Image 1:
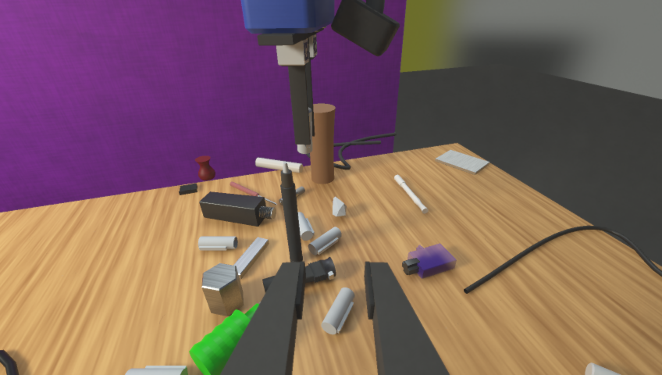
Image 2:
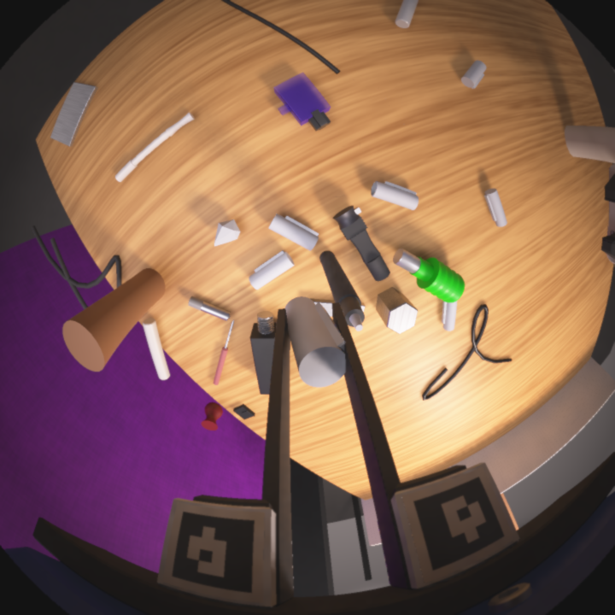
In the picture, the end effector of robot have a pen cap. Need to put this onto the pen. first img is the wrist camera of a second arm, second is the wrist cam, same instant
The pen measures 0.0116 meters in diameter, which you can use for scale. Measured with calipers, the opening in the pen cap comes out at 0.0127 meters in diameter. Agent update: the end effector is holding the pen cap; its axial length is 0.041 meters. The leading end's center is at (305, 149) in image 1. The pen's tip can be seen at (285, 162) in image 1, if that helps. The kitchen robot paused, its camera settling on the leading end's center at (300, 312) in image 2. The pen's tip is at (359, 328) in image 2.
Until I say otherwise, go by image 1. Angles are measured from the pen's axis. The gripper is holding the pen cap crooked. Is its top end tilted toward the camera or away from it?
toward
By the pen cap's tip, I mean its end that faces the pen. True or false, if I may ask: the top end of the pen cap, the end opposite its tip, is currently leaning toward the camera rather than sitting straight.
True
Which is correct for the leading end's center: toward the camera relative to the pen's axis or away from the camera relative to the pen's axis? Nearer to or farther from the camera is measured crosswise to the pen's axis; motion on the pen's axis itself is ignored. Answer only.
Away
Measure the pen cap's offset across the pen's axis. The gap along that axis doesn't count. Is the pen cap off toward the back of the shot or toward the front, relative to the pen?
Toward the back
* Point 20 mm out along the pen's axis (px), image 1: (282, 142)
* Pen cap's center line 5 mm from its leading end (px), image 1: (304, 145)
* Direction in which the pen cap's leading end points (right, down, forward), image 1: [-0.03, 0.75, 0.66]
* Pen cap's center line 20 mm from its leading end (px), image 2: (309, 333)
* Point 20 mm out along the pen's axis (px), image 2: (370, 353)
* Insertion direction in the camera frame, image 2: [-0.05, -0.46, 0.89]
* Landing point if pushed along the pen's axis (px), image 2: (300, 310)
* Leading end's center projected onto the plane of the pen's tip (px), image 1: (305, 151)
